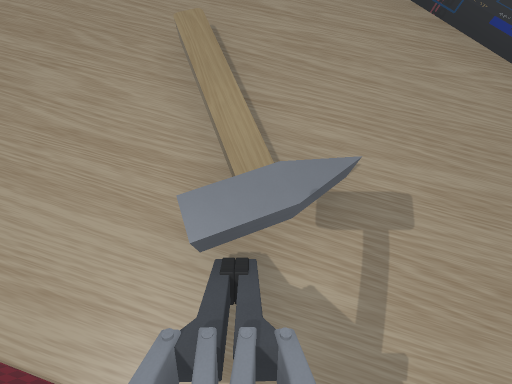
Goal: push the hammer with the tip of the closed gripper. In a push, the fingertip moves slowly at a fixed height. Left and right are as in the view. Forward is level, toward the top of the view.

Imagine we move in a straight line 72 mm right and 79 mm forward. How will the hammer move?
It slides, and turns counterclockwise by about 15° (seen from above).
